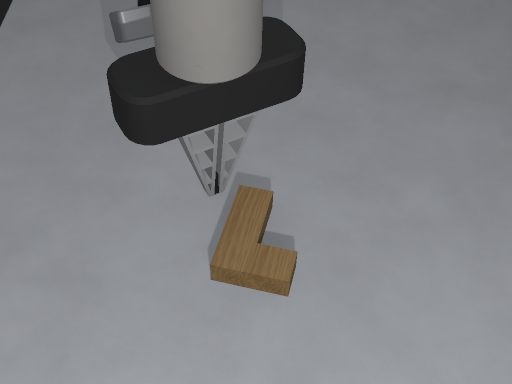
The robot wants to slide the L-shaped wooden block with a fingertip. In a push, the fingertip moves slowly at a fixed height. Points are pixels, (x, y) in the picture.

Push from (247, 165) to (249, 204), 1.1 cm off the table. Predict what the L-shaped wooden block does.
It slides along with almost no turn.
